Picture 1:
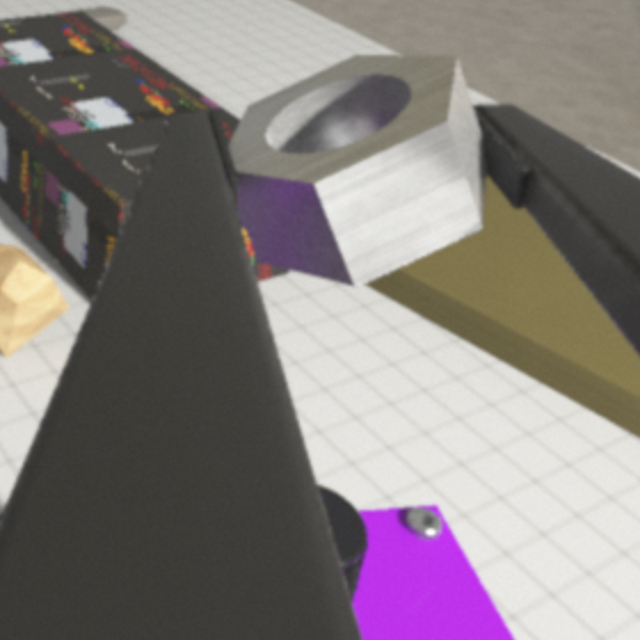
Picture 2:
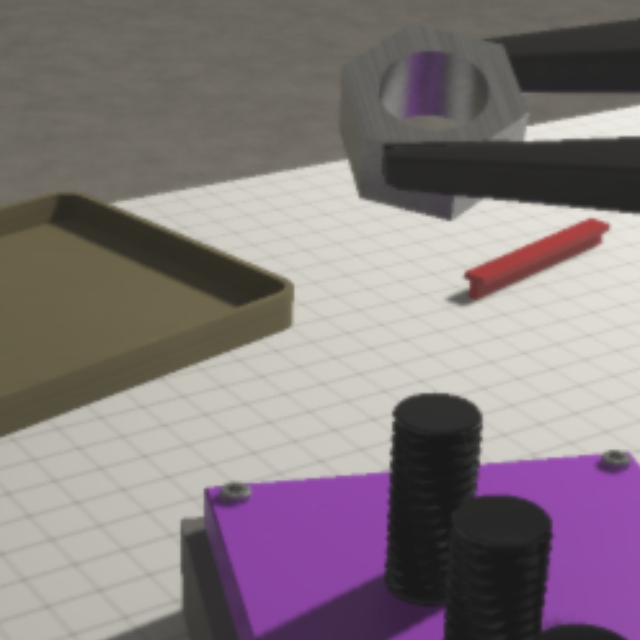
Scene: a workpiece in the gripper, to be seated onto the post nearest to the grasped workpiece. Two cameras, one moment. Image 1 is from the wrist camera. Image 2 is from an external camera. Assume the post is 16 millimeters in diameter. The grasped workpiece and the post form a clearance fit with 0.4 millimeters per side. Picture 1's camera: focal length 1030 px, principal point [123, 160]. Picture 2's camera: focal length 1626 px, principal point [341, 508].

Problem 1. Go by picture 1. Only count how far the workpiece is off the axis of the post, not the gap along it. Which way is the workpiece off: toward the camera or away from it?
Away from the camera, 4.4 mm.

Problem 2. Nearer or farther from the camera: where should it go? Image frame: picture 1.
nearer

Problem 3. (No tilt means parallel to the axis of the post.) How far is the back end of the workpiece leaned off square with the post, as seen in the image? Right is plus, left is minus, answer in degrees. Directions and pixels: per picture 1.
-27°
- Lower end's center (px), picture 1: [374, 211]
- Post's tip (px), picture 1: [310, 521]
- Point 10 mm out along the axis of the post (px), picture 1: [322, 464]
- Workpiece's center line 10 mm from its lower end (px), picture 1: [347, 139]
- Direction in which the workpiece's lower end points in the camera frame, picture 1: [0.40, 0.83, 0.39]
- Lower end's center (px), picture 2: [428, 153]
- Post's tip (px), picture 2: [438, 411]
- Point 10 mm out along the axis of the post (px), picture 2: [442, 358]
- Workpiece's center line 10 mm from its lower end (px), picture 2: [432, 107]
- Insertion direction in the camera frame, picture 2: [-0.03, 0.86, 0.51]
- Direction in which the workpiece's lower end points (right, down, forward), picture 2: [-0.02, 0.52, 0.85]
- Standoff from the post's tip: 0.0454 m
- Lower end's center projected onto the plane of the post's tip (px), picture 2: [412, 408]
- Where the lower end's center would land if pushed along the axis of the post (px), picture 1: [312, 497]
